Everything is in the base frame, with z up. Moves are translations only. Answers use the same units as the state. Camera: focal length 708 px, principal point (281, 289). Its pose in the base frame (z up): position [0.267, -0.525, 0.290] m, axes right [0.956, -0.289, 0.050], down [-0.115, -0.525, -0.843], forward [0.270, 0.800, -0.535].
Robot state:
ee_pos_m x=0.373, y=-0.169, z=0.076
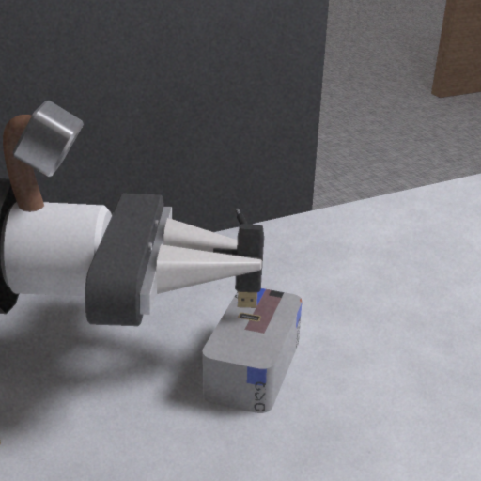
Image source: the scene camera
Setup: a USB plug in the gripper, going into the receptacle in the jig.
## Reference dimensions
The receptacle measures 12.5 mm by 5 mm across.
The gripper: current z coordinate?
0.076
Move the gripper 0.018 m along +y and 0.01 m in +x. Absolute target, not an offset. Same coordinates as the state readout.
x=0.383, y=-0.151, z=0.076
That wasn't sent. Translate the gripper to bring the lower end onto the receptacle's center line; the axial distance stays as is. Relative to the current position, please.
x=0.002, y=0.001, z=0.000
